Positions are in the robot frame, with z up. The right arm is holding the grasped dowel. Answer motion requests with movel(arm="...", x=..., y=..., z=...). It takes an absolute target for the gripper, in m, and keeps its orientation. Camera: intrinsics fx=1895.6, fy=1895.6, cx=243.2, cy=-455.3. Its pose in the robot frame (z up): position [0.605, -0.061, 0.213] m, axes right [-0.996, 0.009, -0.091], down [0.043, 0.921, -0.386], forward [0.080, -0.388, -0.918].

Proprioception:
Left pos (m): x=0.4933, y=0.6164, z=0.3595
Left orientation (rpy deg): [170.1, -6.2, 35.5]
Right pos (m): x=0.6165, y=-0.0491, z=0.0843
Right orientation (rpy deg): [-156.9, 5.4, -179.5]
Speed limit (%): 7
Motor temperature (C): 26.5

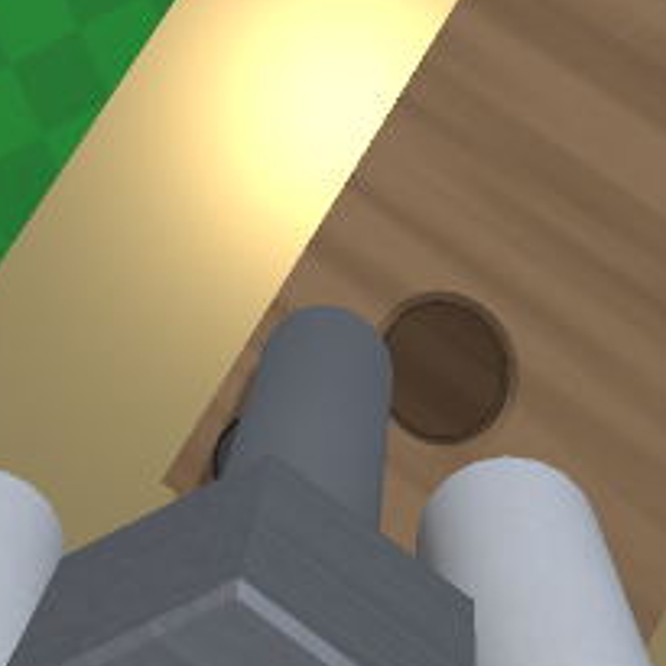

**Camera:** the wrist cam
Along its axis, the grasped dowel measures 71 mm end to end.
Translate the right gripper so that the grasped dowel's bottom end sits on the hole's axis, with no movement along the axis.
movel(arm="right", x=0.6075, y=-0.0491, z=0.0843)
